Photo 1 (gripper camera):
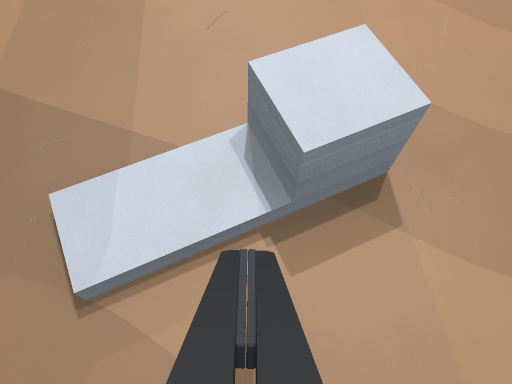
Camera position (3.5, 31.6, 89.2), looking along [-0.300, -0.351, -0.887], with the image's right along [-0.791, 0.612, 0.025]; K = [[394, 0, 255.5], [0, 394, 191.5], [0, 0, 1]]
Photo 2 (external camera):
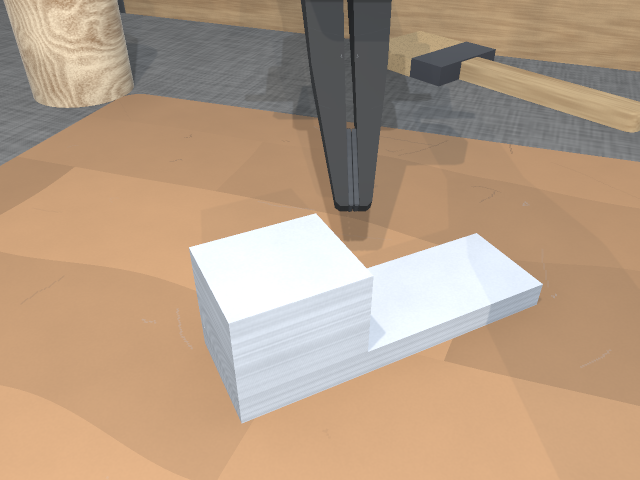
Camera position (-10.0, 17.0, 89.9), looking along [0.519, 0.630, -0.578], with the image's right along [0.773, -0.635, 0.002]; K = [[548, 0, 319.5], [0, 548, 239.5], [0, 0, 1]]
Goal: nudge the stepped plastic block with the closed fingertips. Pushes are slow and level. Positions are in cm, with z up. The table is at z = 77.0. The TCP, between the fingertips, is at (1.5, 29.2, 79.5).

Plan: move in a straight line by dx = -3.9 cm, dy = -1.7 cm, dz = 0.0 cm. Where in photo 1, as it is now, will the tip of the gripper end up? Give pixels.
(315, 139)

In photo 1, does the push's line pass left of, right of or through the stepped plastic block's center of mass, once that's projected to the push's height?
Right of it

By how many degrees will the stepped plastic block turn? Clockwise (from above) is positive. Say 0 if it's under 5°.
-13

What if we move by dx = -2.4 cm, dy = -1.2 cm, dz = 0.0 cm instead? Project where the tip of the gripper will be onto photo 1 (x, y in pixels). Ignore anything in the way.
(289, 175)

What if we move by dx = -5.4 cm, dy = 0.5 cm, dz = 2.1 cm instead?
(436, 118)

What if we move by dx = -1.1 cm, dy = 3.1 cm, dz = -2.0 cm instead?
(346, 342)

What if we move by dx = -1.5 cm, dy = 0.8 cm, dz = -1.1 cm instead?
(305, 260)

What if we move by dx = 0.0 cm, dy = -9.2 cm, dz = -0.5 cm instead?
(88, 60)
